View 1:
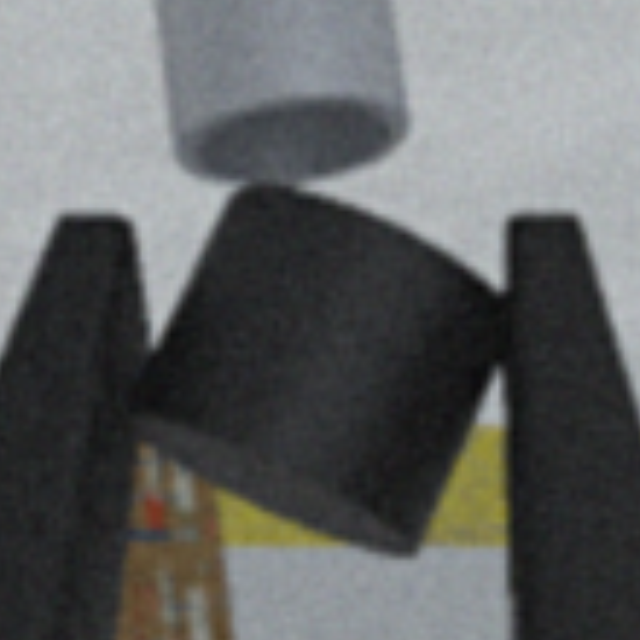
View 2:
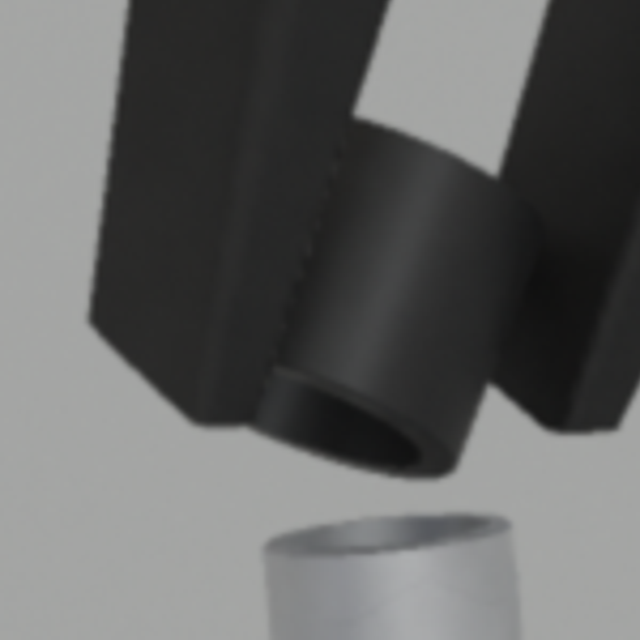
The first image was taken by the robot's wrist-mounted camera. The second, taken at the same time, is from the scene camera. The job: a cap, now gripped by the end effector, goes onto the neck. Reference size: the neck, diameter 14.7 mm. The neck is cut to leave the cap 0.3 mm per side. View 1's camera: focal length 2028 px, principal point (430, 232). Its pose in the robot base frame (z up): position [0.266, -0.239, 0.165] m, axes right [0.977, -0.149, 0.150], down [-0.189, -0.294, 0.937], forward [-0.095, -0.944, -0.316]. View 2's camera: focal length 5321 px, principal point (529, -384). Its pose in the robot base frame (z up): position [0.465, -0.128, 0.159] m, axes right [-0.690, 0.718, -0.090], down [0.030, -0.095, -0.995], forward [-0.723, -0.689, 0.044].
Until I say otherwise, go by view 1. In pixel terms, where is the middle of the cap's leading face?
(373, 260)
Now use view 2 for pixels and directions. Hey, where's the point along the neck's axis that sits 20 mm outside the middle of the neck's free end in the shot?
(357, 188)
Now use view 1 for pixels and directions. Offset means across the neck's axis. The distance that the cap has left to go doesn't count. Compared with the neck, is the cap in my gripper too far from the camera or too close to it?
It's too far from the camera.
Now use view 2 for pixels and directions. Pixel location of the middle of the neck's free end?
(387, 531)
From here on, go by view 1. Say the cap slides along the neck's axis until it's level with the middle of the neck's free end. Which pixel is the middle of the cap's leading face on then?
(357, 150)
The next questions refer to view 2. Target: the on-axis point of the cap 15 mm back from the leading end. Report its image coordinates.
(391, 181)
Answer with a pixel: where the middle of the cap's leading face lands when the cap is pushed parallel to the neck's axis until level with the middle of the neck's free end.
(311, 539)
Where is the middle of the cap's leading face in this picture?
(300, 413)
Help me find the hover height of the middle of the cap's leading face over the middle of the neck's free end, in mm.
7.3 mm
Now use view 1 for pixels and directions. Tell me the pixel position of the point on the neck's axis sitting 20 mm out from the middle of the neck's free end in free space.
(337, 464)
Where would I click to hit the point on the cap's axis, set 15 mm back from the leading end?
(269, 482)
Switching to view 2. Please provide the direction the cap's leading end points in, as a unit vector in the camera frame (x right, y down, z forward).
[-0.34, 0.86, -0.37]
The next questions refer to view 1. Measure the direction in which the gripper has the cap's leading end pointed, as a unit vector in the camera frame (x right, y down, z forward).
[0.40, -0.87, 0.29]
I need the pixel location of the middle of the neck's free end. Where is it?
(293, 146)
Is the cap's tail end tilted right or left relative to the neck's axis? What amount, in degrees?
left, 32°
